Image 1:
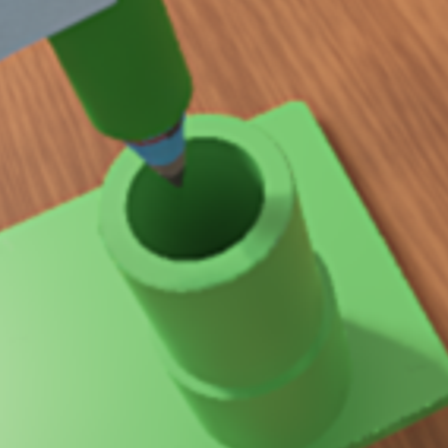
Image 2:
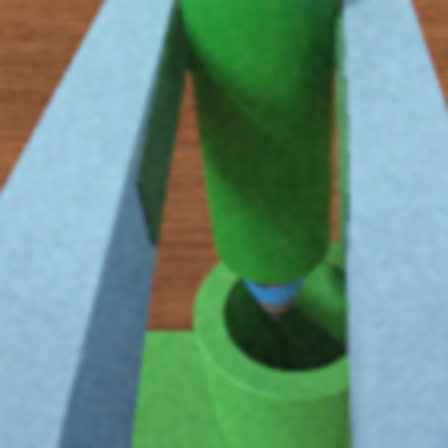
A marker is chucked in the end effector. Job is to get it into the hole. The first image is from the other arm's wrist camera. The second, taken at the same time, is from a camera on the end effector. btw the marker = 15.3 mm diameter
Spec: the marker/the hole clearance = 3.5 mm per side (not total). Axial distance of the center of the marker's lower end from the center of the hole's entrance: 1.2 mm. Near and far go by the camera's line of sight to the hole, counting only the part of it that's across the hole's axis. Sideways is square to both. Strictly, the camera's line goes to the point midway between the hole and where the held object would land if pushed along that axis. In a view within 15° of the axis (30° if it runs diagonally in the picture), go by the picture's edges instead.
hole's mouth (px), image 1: [194, 197]
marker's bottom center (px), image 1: [178, 183]
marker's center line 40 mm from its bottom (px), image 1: [107, 23]
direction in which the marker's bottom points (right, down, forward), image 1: [0.13, 0.56, 0.82]
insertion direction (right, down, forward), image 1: [0.13, 0.56, 0.82]
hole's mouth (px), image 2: [295, 312]
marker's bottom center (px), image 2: [278, 317]
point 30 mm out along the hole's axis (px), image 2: [291, 209]
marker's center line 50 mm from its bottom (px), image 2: [265, 115]
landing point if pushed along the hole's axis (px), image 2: [278, 320]
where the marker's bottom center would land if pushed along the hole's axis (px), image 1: [180, 187]

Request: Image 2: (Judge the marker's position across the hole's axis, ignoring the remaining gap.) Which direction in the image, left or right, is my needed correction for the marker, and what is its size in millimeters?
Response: Right, 3 mm

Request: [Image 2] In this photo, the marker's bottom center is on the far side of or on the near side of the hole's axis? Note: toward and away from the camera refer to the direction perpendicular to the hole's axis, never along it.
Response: near side

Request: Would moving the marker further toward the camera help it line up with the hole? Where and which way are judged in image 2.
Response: No
